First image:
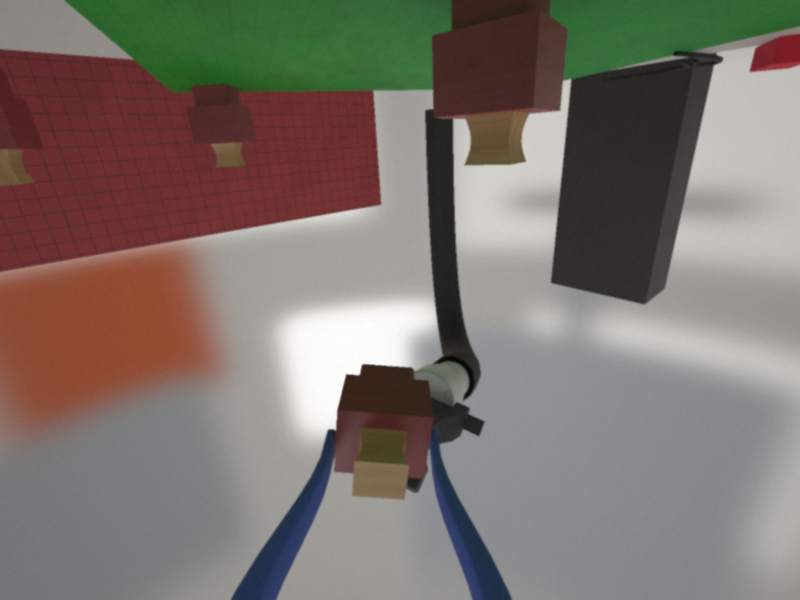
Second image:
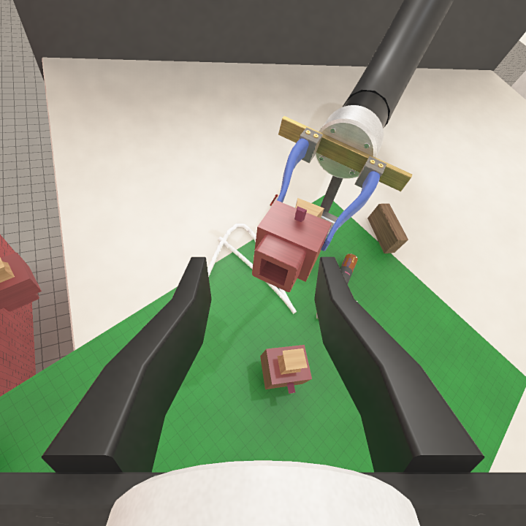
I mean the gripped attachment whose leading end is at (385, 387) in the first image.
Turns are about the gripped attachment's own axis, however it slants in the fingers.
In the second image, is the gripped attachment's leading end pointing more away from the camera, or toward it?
toward
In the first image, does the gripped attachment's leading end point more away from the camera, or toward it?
away
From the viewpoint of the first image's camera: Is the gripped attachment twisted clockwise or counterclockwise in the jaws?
clockwise
